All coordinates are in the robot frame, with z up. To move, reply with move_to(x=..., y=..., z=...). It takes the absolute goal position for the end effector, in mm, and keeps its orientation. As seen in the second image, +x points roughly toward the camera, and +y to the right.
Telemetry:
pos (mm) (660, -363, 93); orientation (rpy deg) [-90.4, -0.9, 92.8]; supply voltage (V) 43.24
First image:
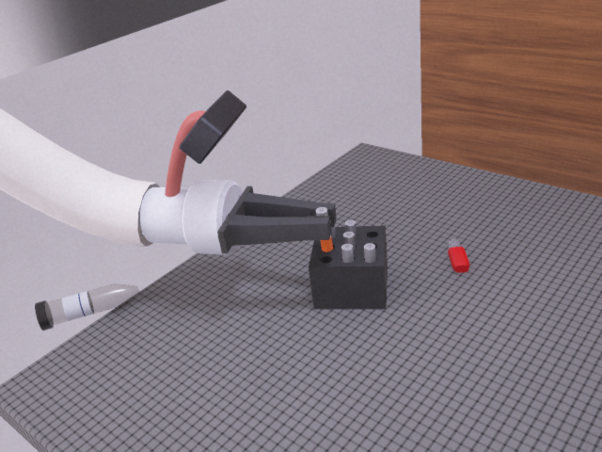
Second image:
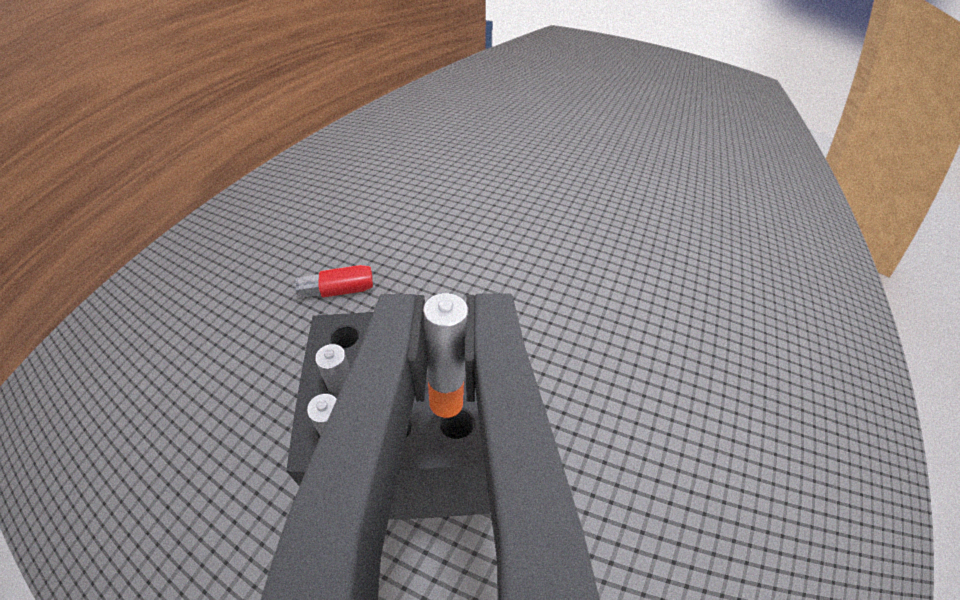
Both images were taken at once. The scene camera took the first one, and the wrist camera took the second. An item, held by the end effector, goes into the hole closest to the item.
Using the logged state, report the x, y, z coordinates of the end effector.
(660, -363, 93)
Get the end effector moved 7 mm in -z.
move_to(x=660, y=-363, z=86)
